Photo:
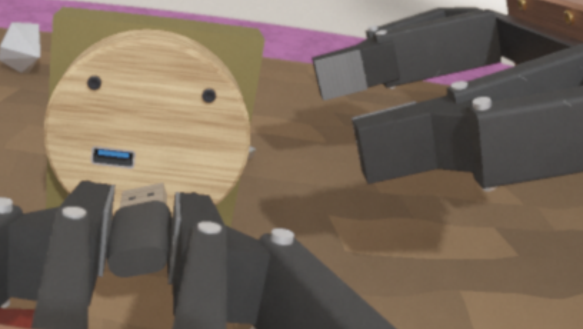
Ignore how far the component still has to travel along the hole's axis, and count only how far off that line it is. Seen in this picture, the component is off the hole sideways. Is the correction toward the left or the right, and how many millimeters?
Toward the left, 11 mm

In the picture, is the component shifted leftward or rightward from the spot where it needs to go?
It's shifted rightward.

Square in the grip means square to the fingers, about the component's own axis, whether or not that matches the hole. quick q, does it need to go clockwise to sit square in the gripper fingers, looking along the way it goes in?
yes

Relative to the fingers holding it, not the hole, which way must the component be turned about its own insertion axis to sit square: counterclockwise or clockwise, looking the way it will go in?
Clockwise

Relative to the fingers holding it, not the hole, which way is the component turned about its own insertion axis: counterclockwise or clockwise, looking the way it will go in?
Counterclockwise

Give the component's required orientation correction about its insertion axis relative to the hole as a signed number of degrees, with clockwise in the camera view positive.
20.9°
